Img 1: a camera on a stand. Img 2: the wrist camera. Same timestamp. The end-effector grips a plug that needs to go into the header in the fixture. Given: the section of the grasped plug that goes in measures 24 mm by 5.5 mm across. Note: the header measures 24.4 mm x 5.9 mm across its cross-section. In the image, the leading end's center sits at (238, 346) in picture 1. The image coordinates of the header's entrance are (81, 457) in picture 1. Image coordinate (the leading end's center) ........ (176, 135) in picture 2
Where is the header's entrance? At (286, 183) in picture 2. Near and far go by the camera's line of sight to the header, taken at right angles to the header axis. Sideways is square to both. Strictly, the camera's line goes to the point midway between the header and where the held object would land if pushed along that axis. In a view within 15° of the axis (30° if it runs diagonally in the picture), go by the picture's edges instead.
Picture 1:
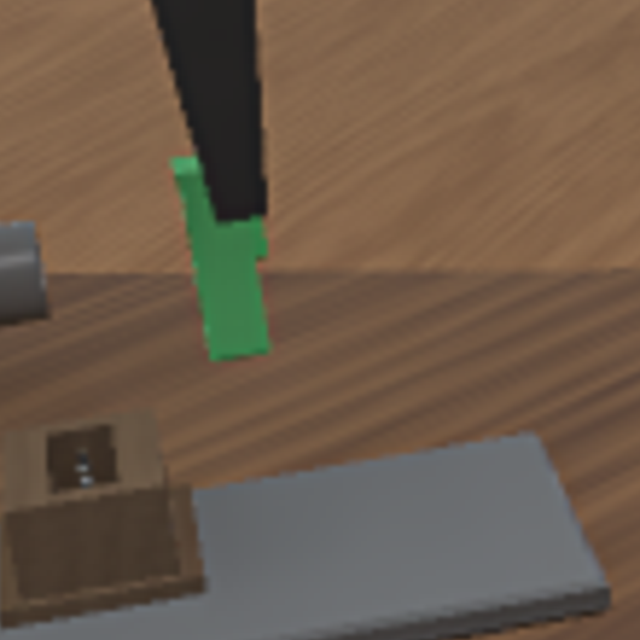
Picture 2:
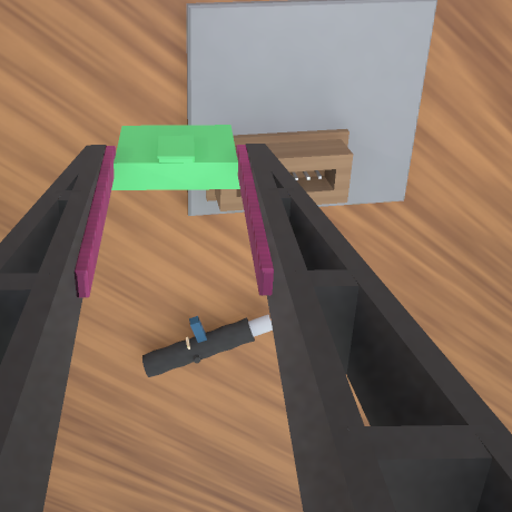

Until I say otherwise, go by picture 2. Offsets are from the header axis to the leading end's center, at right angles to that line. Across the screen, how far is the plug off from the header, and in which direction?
19.4 mm to the left
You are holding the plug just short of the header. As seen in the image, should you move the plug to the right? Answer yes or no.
Yes
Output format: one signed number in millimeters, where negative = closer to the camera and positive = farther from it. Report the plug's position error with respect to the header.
-23.9
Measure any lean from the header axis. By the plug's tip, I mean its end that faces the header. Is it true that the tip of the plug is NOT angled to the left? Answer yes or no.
yes
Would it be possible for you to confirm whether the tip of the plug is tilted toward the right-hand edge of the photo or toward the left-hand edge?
It is tilted toward the right-hand edge.
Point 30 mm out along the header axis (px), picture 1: (22, 133)
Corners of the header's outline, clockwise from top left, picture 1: (46, 434), (112, 423), (118, 482), (48, 494)
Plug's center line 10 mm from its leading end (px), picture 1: (220, 244)
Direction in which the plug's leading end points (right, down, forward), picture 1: [0.14, 0.98, 0.13]
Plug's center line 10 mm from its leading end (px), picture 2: (176, 156)
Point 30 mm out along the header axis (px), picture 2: (328, 260)
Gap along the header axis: 2.2 mm
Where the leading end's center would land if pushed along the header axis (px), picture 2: (175, 131)
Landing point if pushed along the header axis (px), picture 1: (242, 369)
